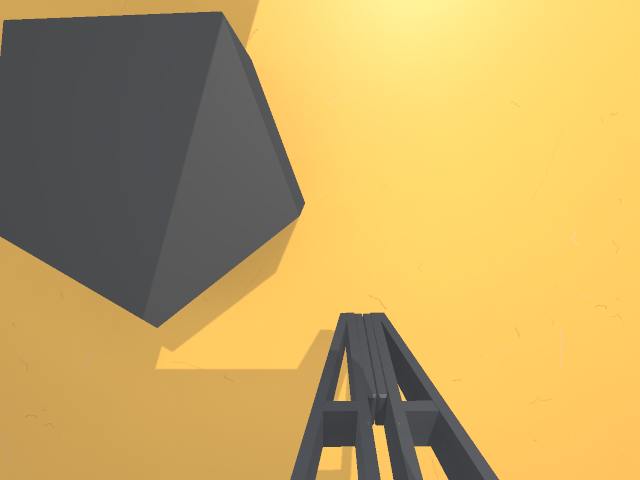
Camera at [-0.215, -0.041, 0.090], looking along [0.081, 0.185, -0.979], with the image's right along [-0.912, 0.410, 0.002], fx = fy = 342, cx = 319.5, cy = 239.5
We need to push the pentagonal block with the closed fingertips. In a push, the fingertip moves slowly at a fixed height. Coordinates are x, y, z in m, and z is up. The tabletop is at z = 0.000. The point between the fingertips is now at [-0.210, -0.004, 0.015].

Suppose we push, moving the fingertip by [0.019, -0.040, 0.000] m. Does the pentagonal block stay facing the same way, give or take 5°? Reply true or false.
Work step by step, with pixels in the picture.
The push goes from [361, 326] to [209, 206].
In the picture, it goes mostly left.
The center of mass is at [165, 169].
The push's line passes through the center of mass.
Pushing left, through the center of mass, slides it with almost no turn.
Answer: true
